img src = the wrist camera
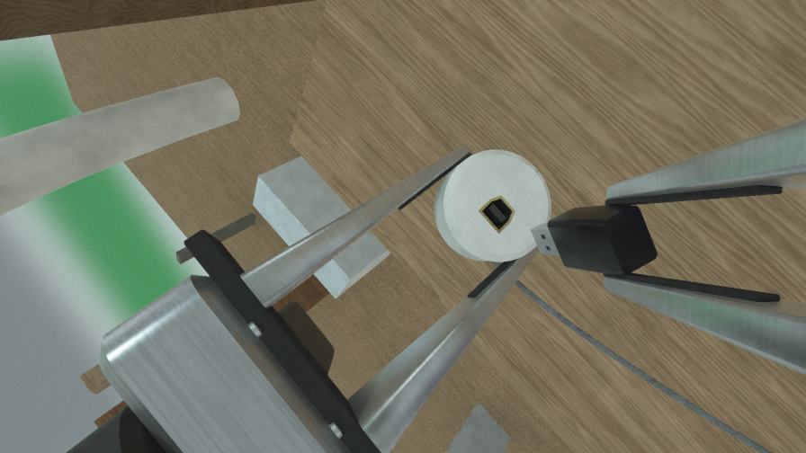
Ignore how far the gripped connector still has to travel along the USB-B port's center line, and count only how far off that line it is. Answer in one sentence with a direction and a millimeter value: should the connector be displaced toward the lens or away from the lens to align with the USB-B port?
It should be displaced 9 mm toward the lens.
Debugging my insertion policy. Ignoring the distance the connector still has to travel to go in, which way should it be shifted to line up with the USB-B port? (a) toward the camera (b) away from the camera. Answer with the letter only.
a
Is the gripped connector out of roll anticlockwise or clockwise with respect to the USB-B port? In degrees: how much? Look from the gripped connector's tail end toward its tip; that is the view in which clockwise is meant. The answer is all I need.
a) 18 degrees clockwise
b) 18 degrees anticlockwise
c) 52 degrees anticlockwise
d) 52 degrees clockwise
a
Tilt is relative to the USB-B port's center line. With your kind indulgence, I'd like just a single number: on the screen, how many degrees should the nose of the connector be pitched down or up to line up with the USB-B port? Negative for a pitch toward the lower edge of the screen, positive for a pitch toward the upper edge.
-4°
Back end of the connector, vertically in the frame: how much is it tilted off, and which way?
4°, down
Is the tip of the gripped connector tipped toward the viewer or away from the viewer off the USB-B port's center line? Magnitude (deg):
2 degrees toward
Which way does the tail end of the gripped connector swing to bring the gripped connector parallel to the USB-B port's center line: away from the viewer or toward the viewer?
Toward
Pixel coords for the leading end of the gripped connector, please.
(545, 236)
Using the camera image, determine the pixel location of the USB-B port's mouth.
(498, 212)
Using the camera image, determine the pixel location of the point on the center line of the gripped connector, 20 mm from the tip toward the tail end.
(590, 238)
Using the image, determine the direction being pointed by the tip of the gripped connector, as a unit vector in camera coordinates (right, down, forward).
[-0.19, 0.00, 0.98]
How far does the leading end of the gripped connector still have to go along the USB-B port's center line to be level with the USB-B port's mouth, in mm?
10 mm
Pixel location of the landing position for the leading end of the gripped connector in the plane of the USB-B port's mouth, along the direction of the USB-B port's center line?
(529, 237)
